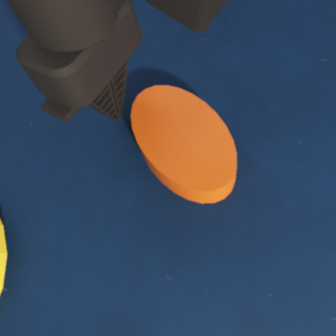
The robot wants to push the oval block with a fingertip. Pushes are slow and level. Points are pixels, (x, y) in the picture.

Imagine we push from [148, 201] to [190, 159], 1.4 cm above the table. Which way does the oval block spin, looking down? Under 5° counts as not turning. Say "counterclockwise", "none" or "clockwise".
counterclockwise
